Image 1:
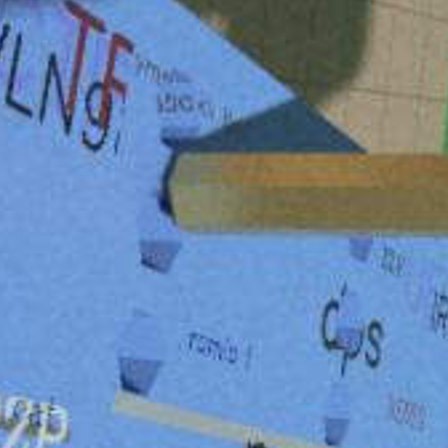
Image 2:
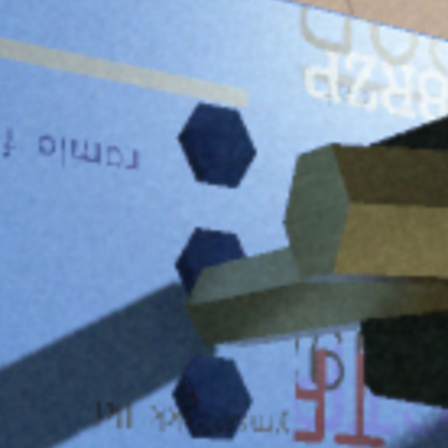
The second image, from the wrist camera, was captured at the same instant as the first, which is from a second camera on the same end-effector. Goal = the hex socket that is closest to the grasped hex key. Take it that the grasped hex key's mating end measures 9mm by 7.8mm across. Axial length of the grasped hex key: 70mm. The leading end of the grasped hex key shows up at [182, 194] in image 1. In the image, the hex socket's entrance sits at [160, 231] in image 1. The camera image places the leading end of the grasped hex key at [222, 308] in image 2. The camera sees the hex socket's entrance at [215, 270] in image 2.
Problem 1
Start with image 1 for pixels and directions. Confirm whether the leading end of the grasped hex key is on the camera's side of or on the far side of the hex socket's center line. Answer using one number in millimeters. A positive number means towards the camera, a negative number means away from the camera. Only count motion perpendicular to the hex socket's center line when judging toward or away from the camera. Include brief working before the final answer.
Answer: Image 1: tip at [182, 194], hex socket at [160, 231]
Image 2: tip at [222, 308], hex socket at [215, 270]
Let g be the gap along the axis, d the offset away from image 1's camera, and s the offset downward in image 1
s ≈ -3.9 mm
In image 1 it looks 2.1 mm out along the axis: 0.85 g + 0.53 d + 0.01 s = 2.1
In image 2 it looks -0.3 mm out along the axis: 0.54 g - 0.84 d + 0.09 s = -0.3
Solving: g = 1.8 mm, d = 1.1 mm
So: -1.1

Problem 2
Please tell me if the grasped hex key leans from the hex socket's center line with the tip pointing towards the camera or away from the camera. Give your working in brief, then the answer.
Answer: Tip at [182, 194]
20 mm back along its center line: [366, 195]
If it were straight, that would be at [357, 200]
The difference has a component of 11.6 px away from the camera
At about 4.03 px/mm, that's 11.6 / 4.03 = 2.9 mm
Its rear end leans asin(2.9 / 20) = 8° that way, so its tip points towards the camera
So: Towards

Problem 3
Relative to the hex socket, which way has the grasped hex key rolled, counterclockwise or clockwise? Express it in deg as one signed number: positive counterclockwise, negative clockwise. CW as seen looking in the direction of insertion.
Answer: 4
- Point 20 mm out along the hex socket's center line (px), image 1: [334, 238]
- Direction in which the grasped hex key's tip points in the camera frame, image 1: [-0.98, -0.03, 0.21]
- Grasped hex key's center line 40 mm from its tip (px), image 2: [426, 267]
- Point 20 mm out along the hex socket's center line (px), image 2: [328, 239]
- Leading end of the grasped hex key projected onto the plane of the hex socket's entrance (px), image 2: [213, 310]
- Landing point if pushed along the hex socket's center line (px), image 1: [166, 193]
